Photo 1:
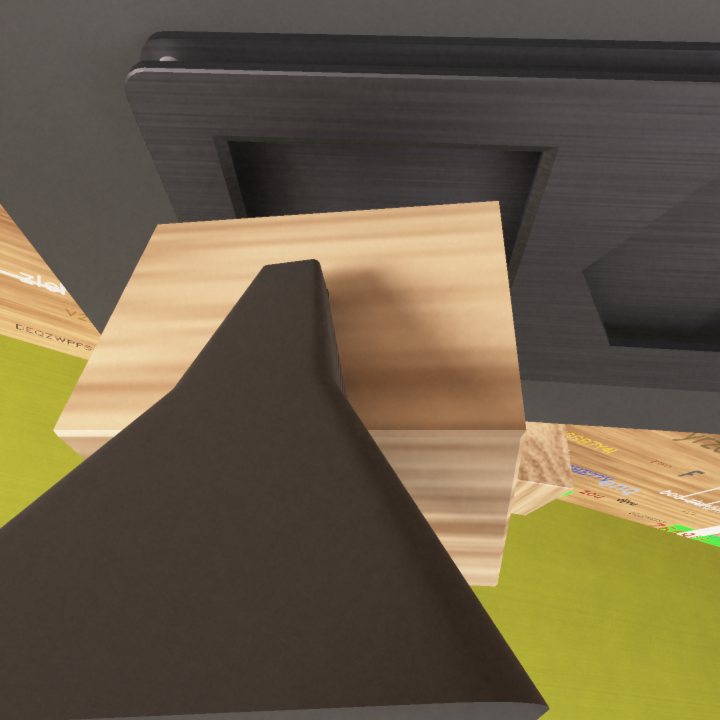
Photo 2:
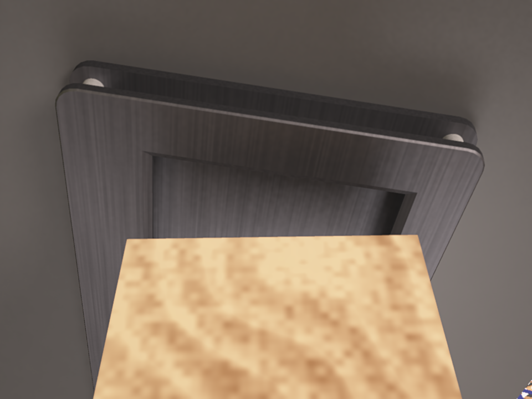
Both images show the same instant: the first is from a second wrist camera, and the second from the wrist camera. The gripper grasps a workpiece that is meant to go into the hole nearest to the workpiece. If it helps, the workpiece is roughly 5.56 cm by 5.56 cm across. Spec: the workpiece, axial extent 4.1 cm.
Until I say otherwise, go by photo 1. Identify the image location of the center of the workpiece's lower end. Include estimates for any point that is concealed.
[347, 326]
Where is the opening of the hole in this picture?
[380, 260]
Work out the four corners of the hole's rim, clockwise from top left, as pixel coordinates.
[225, 145], [544, 156], [486, 339], [275, 327]
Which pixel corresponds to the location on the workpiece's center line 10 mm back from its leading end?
[342, 366]
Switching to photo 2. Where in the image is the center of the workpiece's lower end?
[272, 321]
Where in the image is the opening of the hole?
[263, 263]
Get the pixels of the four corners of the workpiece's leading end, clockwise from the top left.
[130, 239], [413, 234], [379, 383], [165, 386]
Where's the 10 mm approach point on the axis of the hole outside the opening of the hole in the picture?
[259, 294]
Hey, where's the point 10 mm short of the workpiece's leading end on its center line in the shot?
[273, 360]
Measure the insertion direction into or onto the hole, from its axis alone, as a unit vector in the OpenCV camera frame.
[0.09, -0.67, 0.74]
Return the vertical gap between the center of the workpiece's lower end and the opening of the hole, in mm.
21
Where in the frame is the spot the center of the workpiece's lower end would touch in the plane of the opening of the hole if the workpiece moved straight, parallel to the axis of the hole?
[279, 251]
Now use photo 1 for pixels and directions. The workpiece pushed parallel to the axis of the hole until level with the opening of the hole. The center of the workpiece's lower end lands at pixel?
[357, 249]
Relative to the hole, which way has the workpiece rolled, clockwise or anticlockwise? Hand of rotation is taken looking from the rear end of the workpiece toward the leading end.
Anticlockwise
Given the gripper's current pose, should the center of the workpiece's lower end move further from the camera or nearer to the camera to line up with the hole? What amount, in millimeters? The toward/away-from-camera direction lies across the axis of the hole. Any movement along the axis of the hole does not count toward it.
3 mm further
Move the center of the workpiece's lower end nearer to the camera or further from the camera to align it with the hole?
Further
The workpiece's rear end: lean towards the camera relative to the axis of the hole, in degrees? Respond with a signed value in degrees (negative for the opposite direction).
5.9
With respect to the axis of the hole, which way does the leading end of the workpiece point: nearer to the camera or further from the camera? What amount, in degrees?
5.9 degrees further
